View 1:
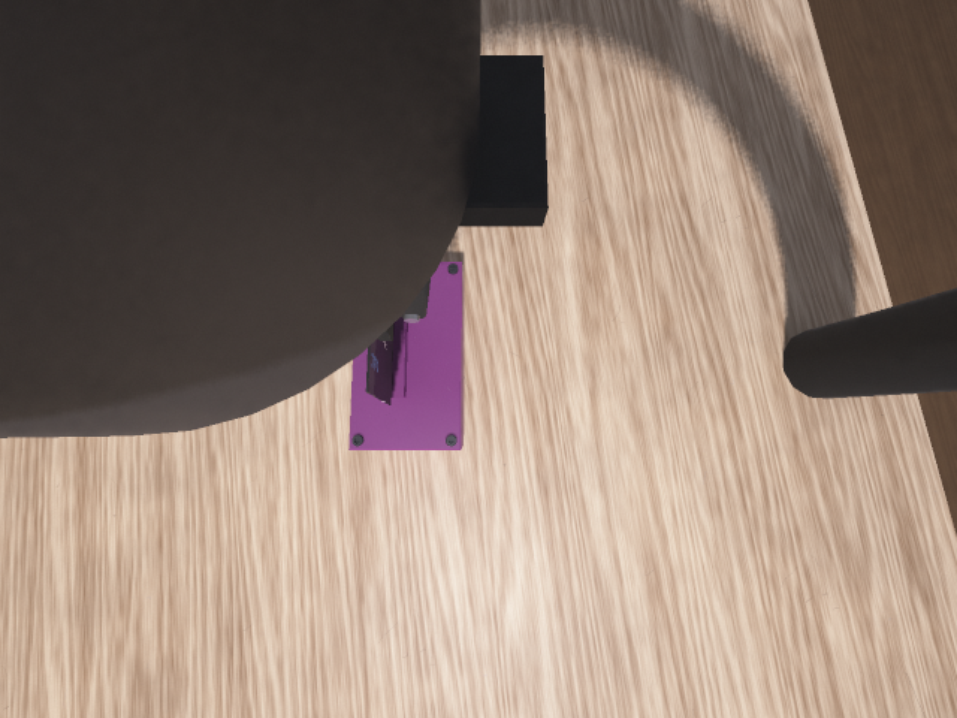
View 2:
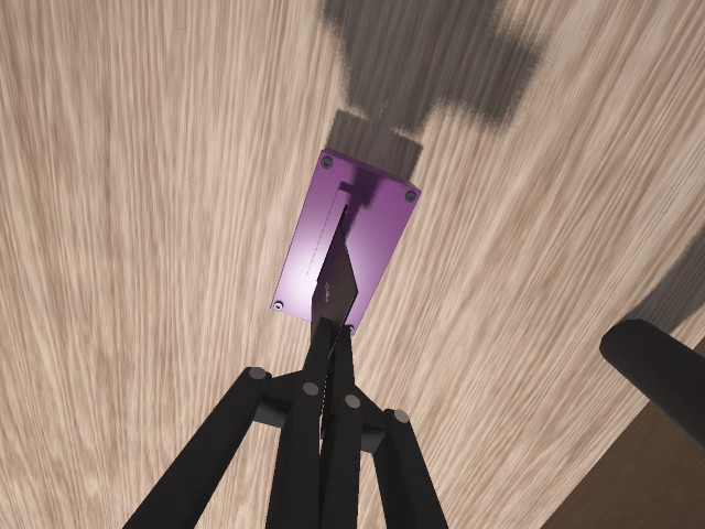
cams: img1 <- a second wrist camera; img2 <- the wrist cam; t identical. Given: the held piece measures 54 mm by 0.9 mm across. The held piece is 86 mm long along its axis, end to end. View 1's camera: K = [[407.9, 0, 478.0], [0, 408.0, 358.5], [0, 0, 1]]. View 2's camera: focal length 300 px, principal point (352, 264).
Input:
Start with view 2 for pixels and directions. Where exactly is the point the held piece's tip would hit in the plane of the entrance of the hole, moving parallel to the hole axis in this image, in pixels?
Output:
(325, 261)
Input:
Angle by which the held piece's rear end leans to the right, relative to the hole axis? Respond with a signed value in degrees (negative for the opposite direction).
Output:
+6.7
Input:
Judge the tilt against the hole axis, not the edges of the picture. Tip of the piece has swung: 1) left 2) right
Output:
1
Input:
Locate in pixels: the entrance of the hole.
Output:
(331, 245)
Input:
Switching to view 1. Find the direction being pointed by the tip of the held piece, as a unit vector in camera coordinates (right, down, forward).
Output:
[-0.11, 0.17, 0.98]
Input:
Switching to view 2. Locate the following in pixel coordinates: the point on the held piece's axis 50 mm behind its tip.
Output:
(328, 302)
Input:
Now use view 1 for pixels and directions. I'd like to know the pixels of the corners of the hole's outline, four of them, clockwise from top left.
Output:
(391, 293), (394, 293), (392, 384), (389, 384)
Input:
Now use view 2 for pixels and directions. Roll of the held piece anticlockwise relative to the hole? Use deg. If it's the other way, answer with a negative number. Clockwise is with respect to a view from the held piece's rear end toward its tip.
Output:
0.0
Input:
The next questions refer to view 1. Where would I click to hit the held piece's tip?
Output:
(391, 358)
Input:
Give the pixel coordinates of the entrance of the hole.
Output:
(392, 338)
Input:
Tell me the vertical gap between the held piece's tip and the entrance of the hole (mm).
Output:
0.9 mm
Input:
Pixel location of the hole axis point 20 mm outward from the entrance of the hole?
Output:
(384, 331)
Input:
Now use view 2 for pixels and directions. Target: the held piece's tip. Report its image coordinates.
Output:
(325, 262)
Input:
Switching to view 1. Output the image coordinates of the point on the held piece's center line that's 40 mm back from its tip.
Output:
(384, 344)
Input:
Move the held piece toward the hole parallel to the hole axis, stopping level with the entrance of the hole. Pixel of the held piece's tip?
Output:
(392, 358)
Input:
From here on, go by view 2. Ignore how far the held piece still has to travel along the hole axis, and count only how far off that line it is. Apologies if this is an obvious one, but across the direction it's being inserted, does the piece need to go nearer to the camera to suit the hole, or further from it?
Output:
nearer
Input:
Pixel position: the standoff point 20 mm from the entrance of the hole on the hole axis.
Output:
(328, 257)
